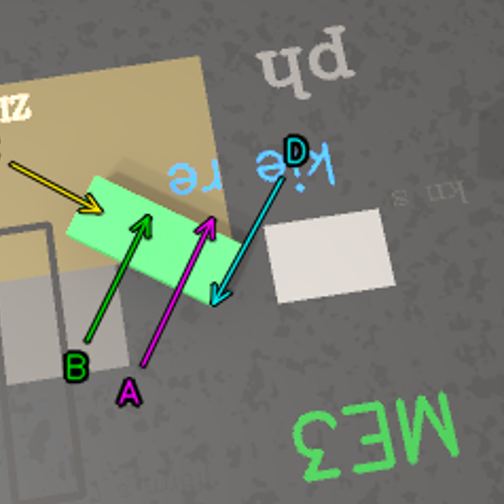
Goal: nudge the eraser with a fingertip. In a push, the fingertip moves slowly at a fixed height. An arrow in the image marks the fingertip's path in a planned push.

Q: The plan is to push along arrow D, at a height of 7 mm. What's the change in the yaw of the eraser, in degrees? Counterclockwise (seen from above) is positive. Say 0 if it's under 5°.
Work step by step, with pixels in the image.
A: The push goes from (282, 178) to (213, 303).
In the image, it goes mostly down.
The center of mass is at (154, 241).
The push's line passes right of the center of mass.
Pushing down, right of the center of mass, turns it clockwise.
Answer: -49
